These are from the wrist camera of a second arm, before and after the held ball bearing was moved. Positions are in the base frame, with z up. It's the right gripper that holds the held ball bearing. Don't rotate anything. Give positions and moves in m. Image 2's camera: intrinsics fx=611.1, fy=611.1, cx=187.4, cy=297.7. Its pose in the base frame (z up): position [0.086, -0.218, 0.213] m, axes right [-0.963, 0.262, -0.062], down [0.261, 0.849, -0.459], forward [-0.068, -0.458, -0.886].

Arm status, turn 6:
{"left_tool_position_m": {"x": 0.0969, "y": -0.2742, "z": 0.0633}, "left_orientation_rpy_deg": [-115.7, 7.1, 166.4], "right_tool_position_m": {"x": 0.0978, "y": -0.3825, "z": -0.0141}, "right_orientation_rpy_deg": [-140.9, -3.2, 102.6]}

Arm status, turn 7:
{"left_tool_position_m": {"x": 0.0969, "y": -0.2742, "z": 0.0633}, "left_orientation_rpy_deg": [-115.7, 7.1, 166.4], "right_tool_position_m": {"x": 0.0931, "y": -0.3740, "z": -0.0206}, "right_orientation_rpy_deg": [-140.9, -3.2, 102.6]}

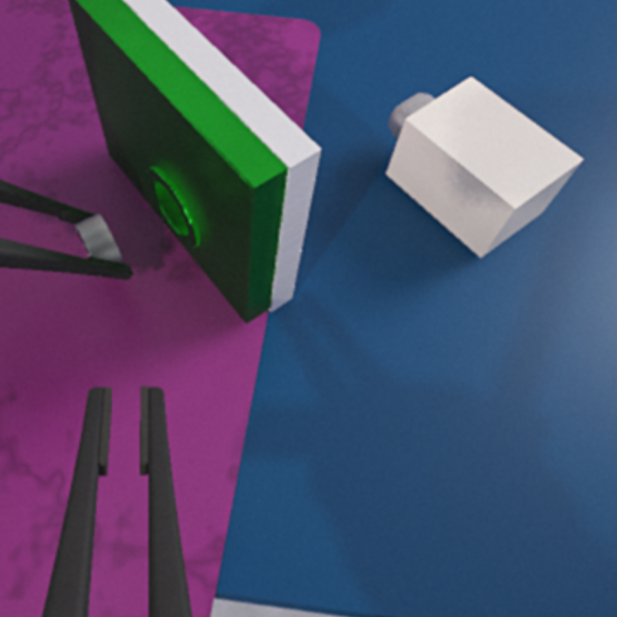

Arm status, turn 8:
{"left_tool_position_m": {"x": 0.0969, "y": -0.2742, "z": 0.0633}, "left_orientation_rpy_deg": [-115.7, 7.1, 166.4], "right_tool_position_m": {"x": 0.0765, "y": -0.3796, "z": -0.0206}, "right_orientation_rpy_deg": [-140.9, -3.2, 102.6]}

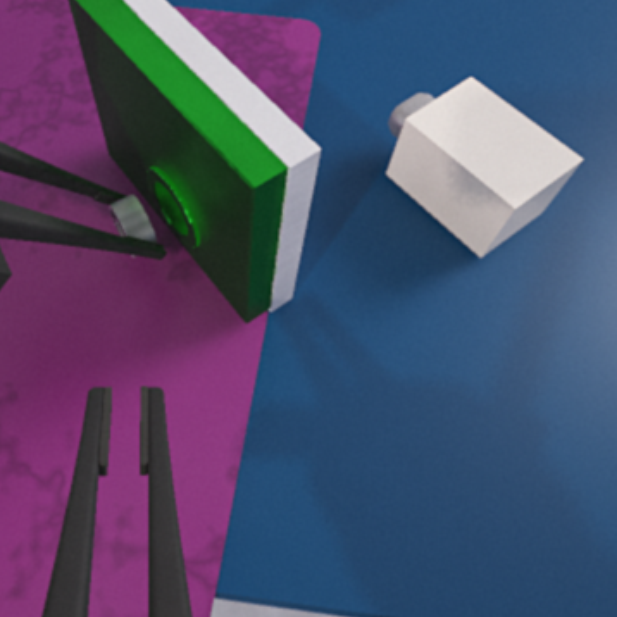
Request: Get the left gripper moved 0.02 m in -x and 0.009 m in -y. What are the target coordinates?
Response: {"x": 0.0769, "y": -0.2832, "z": 0.0633}
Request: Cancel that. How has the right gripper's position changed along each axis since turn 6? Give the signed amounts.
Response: {"x": -0.0213, "y": 0.0029, "z": -0.0065}
